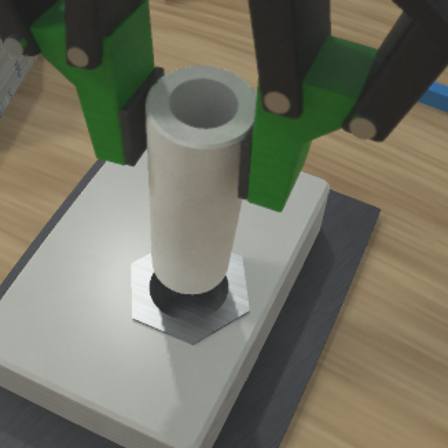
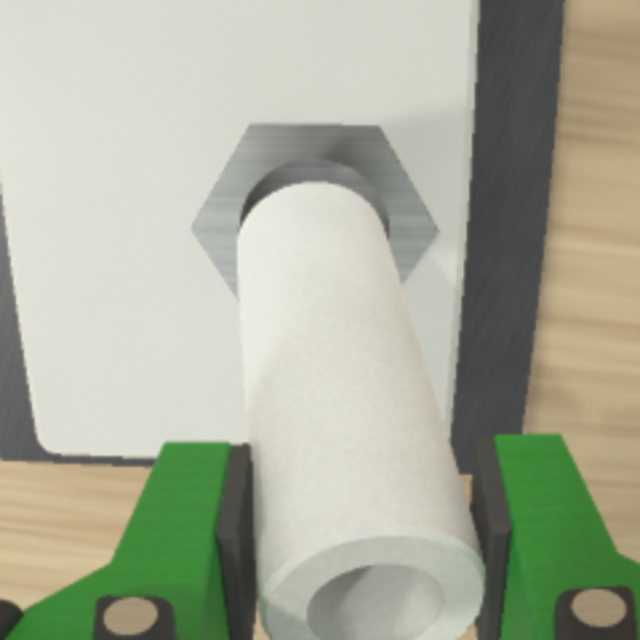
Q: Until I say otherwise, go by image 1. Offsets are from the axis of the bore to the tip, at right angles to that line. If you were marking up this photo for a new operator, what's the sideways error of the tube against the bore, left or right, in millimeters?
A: Right, 0.7 mm
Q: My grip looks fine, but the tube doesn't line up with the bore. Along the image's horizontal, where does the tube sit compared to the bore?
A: To the right of it.
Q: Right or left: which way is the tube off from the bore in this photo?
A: It's off to the right.
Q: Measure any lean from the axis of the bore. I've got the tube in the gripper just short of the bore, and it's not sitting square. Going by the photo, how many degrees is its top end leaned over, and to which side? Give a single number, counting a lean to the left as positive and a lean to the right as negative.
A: -3°
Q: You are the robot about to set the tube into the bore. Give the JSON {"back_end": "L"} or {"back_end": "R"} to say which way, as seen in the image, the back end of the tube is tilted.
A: {"back_end": "R"}
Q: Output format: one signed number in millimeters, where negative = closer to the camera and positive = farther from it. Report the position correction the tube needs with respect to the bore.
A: -1.6
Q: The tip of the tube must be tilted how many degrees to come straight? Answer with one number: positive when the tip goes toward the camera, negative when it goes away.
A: +10°
